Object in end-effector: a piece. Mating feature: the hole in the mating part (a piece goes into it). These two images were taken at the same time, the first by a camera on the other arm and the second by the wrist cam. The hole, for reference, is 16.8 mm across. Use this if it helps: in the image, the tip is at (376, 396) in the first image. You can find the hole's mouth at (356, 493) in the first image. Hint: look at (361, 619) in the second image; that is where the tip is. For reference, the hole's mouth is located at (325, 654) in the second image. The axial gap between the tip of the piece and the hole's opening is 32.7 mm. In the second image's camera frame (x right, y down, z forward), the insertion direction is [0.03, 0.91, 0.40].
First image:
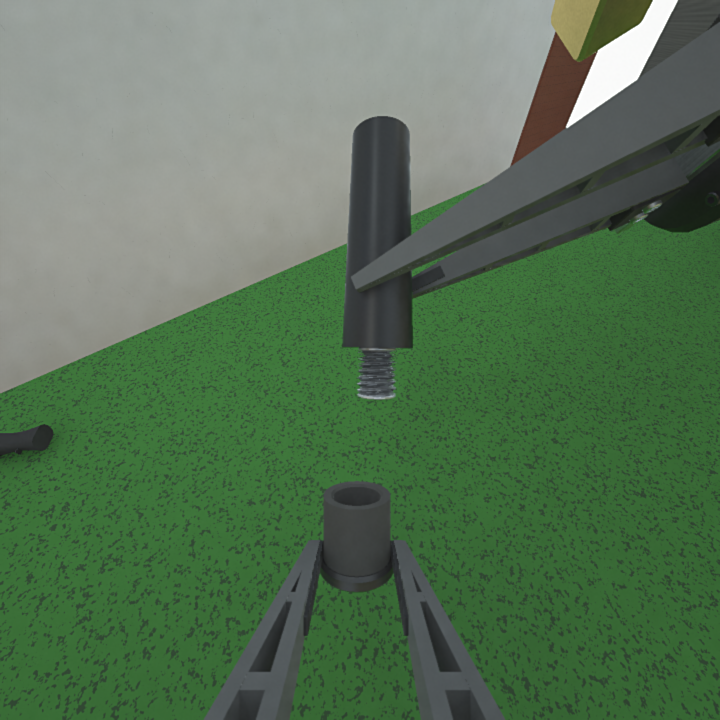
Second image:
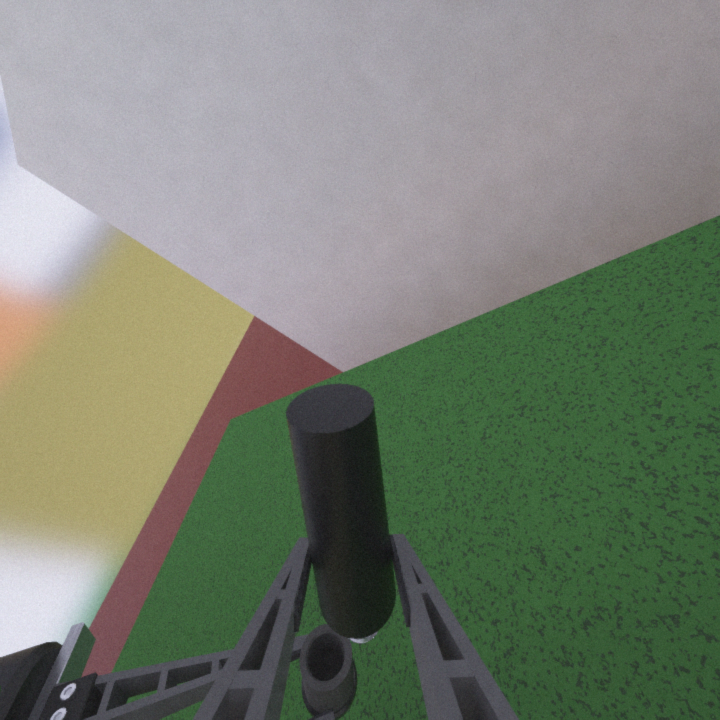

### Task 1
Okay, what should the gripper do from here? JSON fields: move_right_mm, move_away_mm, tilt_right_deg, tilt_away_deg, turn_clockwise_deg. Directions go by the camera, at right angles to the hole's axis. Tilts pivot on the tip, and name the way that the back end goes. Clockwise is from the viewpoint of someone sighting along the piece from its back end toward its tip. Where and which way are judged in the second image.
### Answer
{"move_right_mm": -16.2, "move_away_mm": 5.5, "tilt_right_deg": 3, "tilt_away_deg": 1, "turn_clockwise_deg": 0}
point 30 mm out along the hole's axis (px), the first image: (356, 408)
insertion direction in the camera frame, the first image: [0.00, 1.00, -0.01]
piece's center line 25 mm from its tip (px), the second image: (356, 582)
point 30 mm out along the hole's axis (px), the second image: (320, 616)
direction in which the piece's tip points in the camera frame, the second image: [0.08, 0.90, 0.43]
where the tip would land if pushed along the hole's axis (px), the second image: (363, 662)
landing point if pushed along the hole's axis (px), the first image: (376, 477)
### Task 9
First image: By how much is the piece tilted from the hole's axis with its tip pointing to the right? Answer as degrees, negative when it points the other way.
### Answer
-1
